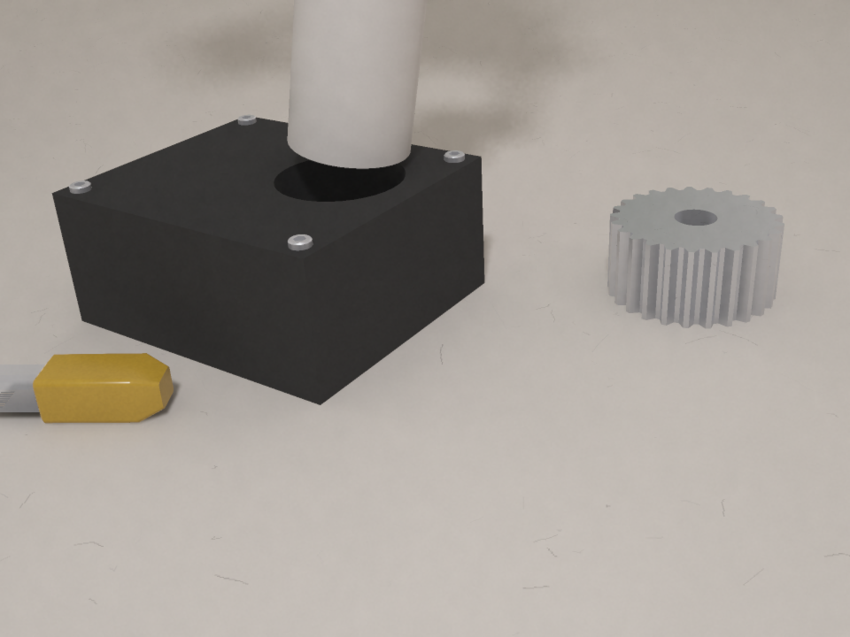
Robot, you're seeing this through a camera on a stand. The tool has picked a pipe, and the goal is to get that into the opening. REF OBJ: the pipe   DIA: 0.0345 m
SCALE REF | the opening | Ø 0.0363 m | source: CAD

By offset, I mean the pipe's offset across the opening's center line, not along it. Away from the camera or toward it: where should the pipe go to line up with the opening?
Toward it
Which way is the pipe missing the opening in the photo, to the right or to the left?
It's missing it to the right.
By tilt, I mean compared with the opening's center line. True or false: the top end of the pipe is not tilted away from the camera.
True
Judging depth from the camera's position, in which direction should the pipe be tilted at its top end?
Away from the camera's position
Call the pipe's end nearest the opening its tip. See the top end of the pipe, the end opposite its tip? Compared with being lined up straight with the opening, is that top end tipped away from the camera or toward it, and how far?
Toward the camera, 2.9 degrees.
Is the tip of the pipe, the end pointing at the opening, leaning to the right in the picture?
No
